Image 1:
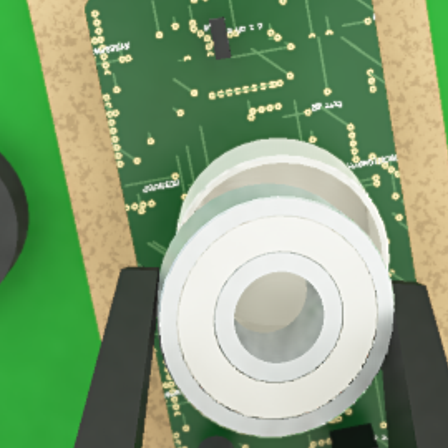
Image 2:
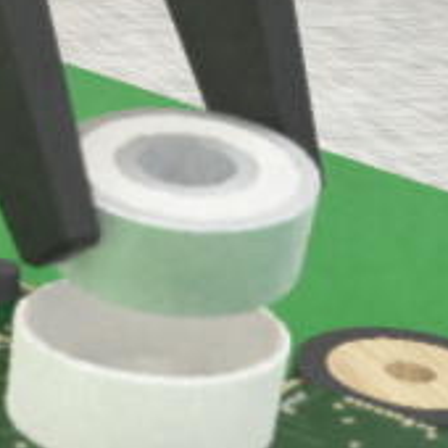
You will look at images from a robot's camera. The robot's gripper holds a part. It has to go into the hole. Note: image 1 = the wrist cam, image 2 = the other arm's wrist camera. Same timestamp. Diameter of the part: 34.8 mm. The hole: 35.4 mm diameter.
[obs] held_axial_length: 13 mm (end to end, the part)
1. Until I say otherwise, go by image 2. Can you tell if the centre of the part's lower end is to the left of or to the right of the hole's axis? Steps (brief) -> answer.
Leading end at (170, 250), hole at (151, 322)
Gap along the axis ≈ 9.6 mm
Pushed straight in, it lands at (161, 315)
Its miss has a component of 8.9 px to the right
Scale that way ≈ 7.28 px/mm
Offset = 8.9 / 7.28 = 1.2 mm
So: right
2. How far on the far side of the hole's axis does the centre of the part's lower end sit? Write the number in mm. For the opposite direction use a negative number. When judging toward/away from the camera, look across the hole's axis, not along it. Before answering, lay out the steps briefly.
Image 2: leading end at (170, 250), hole at (151, 322)
Image 1: leading end at (266, 291), hole at (281, 262)
Let g be the gap along the axis, d the offset away from image 2's camera, and s the offset to the right in image 2
s ≈ 1.2 mm
In image 2 it looks 10.1 mm out along the axis: 0.92 g + 0.38 d = 10.1
In image 1 it looks -3.3 mm across the axis (right is positive): -0.86 d - 0.5 s = -3.3
Solving: g = 9.7 mm, d = 3.1 mm
So: 3.1
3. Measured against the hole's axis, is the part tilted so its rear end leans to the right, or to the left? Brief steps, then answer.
Leading end at (170, 250)
10 mm back along its center line: (182, 183)
If it were straight, that would be at (181, 178)
The difference has a component of 2.2 px to the right
At about 7.63 px/mm, that's 2.2 / 7.63 = 0.3 mm
Its rear end leans asin(0.3 / 10) = 2° that way, so its leading end points to the left
So: right
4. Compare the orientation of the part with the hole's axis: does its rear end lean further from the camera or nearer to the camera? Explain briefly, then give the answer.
Leading end at (170, 250)
10 mm back along its center line: (182, 183)
If it were straight, that would be at (181, 178)
The difference has a component of 3.6 px nearer to the camera
At about 2.31 px/mm, that's 3.6 / 2.31 = 1.6 mm
Its rear end leans asin(1.6 / 10) = 9° that way, so its leading end points further from the camera
So: nearer
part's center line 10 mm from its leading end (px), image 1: (276, 311)
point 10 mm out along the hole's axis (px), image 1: (285, 285)
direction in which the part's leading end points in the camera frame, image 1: [-0.15, 0.00, 0.99]
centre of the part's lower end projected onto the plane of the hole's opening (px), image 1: (263, 268)
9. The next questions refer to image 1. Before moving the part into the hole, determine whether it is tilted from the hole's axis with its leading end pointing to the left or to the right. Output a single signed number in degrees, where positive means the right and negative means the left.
-7
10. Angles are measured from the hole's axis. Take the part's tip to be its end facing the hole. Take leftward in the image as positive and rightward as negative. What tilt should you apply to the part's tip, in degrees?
-7°
